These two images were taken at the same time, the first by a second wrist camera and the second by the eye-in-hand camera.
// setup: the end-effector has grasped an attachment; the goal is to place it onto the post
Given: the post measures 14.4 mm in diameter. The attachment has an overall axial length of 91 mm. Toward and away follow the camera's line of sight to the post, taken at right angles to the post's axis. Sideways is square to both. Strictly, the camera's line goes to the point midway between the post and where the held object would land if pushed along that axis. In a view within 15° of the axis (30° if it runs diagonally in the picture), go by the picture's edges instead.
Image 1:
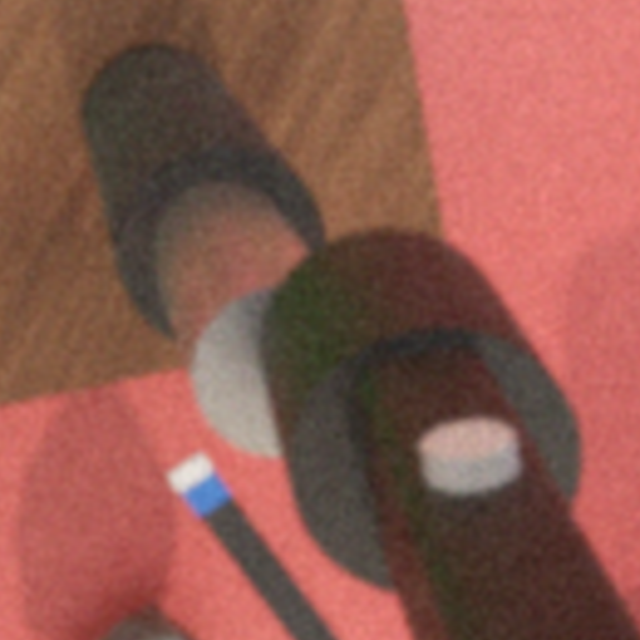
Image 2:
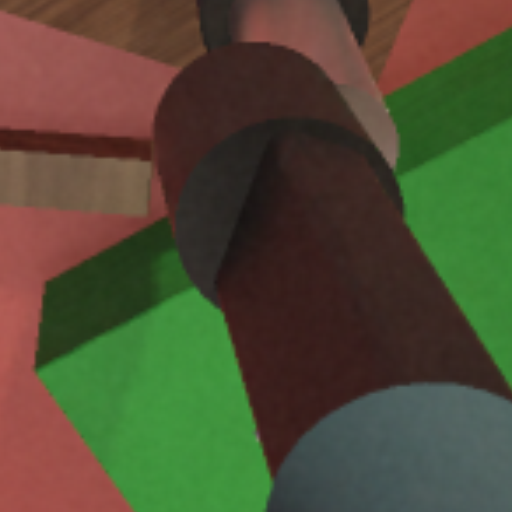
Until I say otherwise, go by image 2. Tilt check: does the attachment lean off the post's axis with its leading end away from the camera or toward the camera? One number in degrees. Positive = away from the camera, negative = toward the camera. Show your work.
Leading end at (248, 133)
50 mm back along its center line: (350, 363)
If it were straight, that would be at (299, 388)
The difference has a component of 12.2 px toward the camera
At about 12.53 px/mm, that's 12.2 / 12.53 = 1.0 mm
Its rear end leans asin(1.0 / 50) = 1° that way, so its leading end points away from the camera
=> 1

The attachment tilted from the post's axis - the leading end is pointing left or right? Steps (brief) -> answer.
Leading end at (248, 133)
50 mm back along its center line: (350, 363)
If it were straight, that would be at (299, 388)
The difference has a component of 55.9 px right
At about 14.36 px/mm, that's 55.9 / 14.36 = 3.9 mm
Its rear end leans asin(3.9 / 50) = 4° that way, so its leading end points left
=> Left

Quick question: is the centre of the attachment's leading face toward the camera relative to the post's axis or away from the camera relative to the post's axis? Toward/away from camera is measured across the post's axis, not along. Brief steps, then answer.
Image 2: leading end at (248, 133), post at (326, 148)
Image 1: leading end at (382, 346), post at (282, 372)
Let g be the gap along the axis, d the offset away from image 2's camera, and s the offset to the right in image 2
s ≈ -7.2 mm
In image 2 it looks -3.7 mm out along the axis: 0.39 g + 0.92 d + 0.05 s = -3.7
In image 1 it looks 1.5 mm out along the axis: 0.31 g - 0.9 d + 0.32 s = 1.5
Solving: g = 0.8 mm, d = -4.0 mm
=> Toward

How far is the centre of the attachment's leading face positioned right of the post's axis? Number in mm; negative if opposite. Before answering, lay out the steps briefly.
Leading end at (248, 133), post at (326, 148)
Gap along the axis ≈ 0.9 mm
Pushed straight on, it lands at (248, 130)
Its miss has a component of 71.0 px left
Scale that way ≈ 9.91 px/mm
Offset = 71.0 / 9.91 = 7.2 mm
=> -7.2
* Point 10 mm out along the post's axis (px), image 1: (300, 409)
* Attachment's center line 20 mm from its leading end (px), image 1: (424, 440)
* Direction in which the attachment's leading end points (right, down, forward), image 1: [0.04, -0.28, 0.96]
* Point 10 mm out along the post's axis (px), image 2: (338, 187)
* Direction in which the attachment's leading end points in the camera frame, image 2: [0.04, -0.28, 0.96]
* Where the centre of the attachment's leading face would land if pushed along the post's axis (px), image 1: (380, 343)

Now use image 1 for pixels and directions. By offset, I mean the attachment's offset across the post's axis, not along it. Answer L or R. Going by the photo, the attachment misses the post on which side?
R
